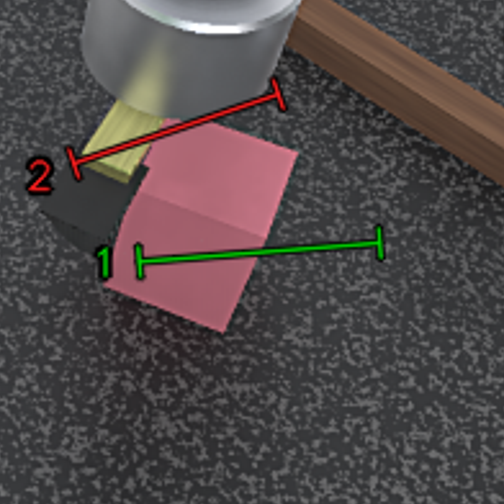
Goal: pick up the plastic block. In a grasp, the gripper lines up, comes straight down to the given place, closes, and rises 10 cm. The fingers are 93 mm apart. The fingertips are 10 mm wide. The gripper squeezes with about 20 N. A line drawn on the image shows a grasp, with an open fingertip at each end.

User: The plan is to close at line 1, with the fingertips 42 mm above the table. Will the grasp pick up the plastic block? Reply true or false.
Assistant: false
